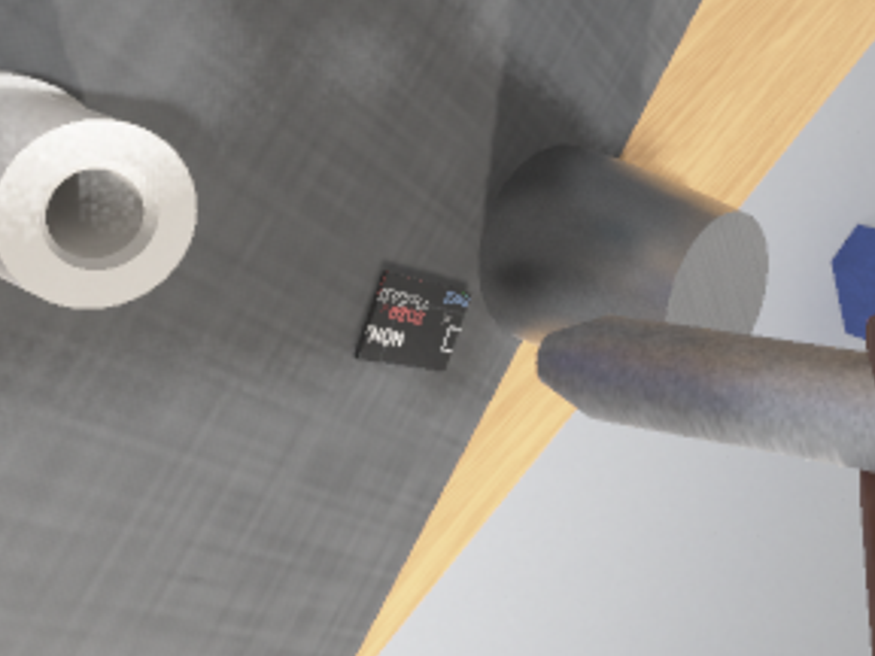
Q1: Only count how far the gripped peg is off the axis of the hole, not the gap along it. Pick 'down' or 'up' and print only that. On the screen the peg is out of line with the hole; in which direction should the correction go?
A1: down

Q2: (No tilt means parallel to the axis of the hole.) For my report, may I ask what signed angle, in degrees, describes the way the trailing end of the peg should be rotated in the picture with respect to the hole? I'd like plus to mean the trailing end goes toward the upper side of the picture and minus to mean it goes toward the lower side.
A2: -10°

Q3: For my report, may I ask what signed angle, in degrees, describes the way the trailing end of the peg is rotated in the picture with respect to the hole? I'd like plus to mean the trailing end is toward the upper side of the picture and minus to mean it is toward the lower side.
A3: +10°

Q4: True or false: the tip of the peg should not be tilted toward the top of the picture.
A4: False

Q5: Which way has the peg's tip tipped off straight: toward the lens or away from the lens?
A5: Toward the lens, by 4°.

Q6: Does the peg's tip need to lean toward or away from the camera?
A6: It needs to lean away from the camera.

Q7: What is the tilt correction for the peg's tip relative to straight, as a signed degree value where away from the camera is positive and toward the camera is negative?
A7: +4°

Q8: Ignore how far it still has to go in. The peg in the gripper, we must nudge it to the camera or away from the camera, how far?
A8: To the camera, 8 mm.

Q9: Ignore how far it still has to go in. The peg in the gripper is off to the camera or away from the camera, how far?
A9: Away from the camera, 8 mm.
